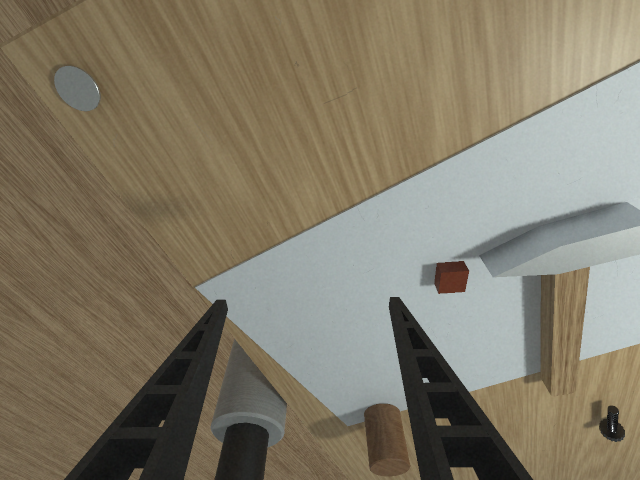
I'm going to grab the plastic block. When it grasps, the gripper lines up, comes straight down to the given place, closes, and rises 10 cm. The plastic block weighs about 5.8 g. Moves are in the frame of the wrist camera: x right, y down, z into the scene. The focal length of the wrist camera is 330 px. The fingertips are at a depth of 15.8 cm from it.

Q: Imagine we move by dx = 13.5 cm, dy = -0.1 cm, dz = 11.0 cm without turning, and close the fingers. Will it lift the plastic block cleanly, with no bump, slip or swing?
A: Yes

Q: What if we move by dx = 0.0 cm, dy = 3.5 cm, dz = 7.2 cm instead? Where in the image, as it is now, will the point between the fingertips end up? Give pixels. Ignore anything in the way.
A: (311, 334)

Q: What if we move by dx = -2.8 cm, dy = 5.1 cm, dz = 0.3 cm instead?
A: (250, 405)
